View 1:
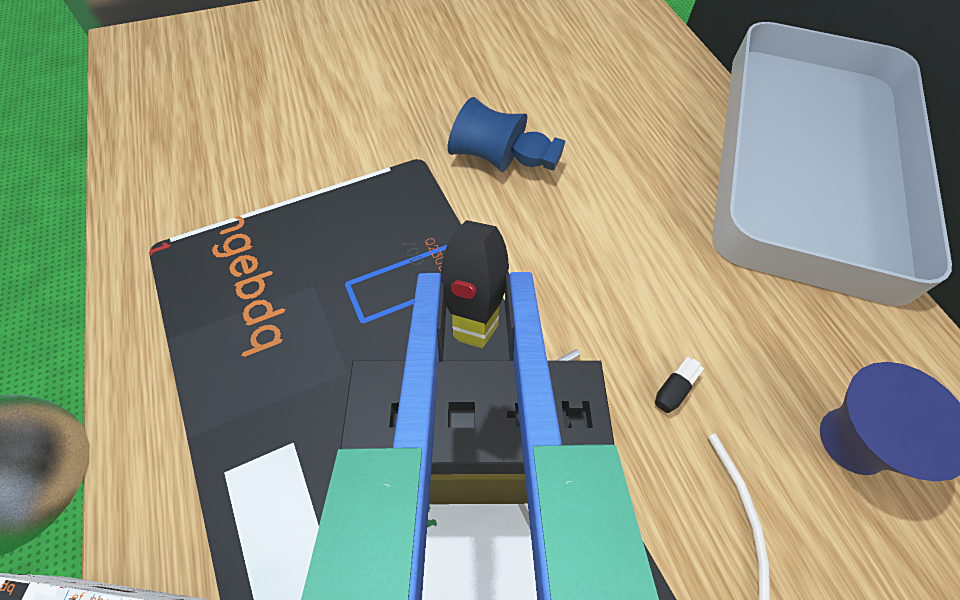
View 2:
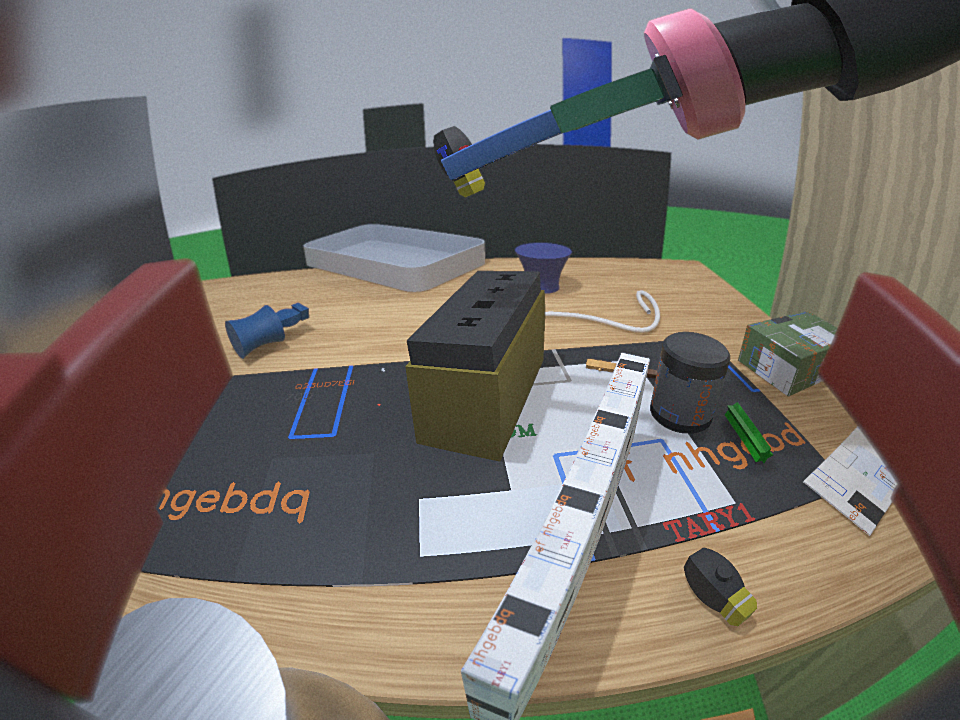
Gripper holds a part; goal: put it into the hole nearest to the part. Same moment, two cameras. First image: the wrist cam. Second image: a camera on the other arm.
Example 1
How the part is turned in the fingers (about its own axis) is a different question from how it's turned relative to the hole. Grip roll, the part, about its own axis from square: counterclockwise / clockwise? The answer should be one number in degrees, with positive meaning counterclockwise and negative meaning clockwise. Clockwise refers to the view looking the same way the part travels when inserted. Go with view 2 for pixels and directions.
-26

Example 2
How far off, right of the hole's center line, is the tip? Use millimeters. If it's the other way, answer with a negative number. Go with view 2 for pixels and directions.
+1.7

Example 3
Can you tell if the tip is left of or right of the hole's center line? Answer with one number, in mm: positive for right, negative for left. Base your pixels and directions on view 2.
+1.7

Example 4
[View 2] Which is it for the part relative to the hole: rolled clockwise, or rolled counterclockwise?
Clockwise

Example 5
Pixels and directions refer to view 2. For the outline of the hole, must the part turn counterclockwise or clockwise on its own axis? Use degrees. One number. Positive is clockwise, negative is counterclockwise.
-26

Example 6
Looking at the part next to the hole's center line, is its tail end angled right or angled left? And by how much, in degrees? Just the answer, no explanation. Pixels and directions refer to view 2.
Left, 19 degrees

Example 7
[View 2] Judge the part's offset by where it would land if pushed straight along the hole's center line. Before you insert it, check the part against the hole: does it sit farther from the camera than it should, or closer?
Farther

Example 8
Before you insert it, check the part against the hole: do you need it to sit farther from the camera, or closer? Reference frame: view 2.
Closer

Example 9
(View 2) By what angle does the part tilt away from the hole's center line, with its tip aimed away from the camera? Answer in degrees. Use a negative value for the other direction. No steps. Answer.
-6

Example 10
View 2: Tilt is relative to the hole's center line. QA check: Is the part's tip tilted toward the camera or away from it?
The tip is tilted 6° toward the camera.
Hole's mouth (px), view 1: (461, 414)
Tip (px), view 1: (476, 337)
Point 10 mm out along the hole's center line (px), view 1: (461, 406)
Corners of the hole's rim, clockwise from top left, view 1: (448, 402), (474, 402), (474, 427), (447, 427)
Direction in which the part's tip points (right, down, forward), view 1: [0.01, 0.81, 0.59]
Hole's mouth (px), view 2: (483, 304)
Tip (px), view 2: (474, 193)
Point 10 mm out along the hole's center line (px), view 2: (481, 289)
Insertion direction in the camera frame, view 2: [0.10, 0.87, 0.48]
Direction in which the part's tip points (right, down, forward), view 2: [0.42, 0.83, 0.36]
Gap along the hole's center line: 69.1 mm
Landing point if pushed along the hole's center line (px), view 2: (485, 301)
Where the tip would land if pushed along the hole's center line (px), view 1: (473, 414)

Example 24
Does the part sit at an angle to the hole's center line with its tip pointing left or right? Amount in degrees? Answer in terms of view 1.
Right, 2 degrees

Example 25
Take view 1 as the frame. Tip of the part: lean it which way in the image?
Left
